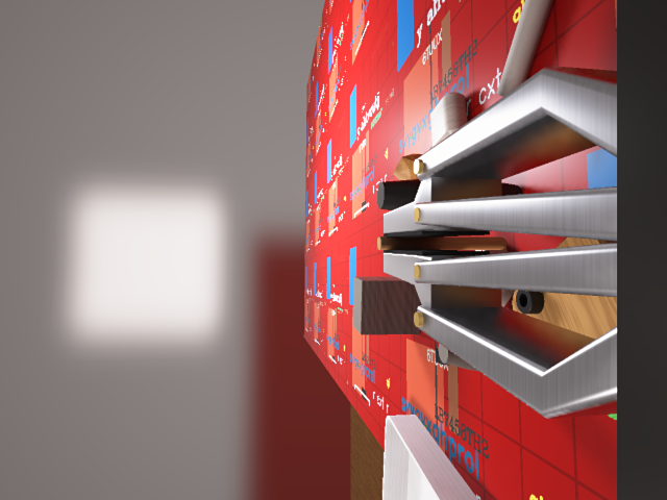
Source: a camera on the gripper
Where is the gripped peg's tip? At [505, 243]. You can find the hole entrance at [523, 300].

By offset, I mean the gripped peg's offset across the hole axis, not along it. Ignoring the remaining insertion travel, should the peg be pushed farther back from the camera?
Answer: Yes.
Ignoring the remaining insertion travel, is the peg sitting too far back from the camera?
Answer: No.
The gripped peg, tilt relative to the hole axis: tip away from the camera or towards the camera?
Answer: Away
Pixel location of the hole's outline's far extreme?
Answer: [519, 299]
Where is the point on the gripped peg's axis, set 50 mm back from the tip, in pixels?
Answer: [396, 243]
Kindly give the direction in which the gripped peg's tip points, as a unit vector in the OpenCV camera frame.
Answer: [0.98, 0.00, 0.17]
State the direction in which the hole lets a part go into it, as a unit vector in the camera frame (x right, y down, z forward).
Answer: [0.99, 0.02, 0.14]
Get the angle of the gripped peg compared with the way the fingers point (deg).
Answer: 89 degrees
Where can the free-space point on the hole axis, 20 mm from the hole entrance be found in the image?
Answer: [480, 300]
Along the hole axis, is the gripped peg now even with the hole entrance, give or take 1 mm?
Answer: No
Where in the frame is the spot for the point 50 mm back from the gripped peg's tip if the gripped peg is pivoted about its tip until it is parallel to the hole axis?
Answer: [395, 241]
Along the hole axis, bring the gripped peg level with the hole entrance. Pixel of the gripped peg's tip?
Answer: [526, 243]
